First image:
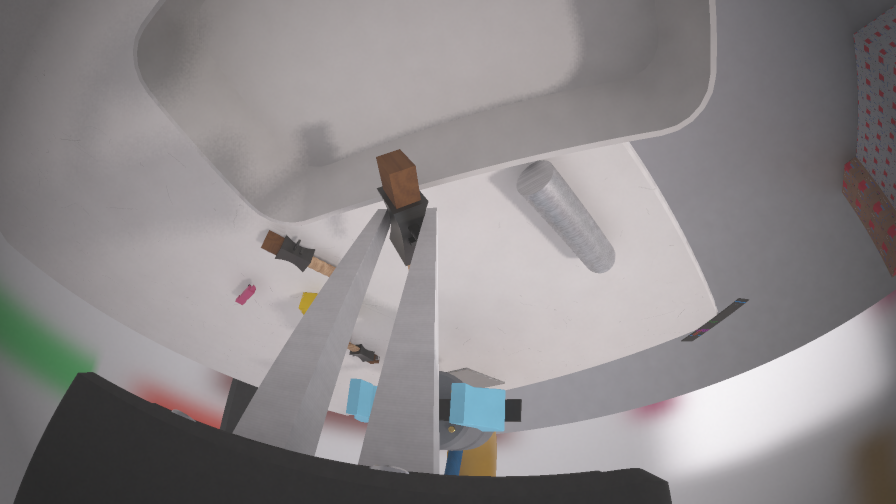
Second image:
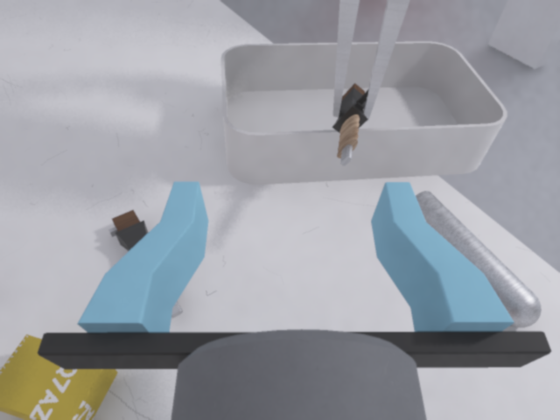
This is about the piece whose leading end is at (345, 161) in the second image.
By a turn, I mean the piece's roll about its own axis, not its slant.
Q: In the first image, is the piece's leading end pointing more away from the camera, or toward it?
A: away

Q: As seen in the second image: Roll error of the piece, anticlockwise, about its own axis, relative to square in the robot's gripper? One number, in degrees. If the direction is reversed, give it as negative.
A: -32
